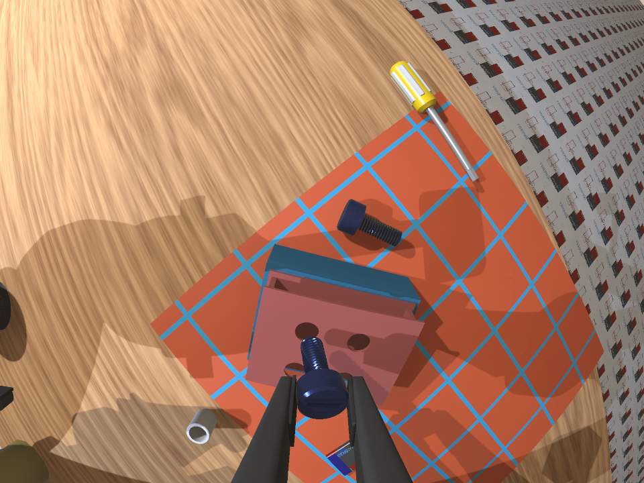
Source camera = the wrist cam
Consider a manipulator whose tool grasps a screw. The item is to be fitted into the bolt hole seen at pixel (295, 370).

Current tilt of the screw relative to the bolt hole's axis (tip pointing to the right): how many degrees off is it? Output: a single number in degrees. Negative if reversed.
-9.4
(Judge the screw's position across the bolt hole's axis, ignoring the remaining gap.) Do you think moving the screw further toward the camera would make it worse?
Yes
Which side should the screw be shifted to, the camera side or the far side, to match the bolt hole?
The far side, 30.2 mm.
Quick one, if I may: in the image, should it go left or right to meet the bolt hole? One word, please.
left
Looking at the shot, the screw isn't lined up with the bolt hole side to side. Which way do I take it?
Left
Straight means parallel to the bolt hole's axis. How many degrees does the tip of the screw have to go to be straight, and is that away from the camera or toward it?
2.4°, away from the camera
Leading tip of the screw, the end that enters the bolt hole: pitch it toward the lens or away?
Away
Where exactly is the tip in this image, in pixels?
x=311, y=344
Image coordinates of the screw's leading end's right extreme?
x=322, y=344
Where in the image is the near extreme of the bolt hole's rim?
x=295, y=362
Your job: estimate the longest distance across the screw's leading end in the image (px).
22 px
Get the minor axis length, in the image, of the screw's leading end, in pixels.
16 px
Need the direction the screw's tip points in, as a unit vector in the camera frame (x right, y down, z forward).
[-0.16, -0.37, 0.92]
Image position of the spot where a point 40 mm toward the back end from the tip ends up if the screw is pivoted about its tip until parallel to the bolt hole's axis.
x=308, y=399
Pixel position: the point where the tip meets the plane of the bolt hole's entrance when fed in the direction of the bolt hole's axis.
x=312, y=332
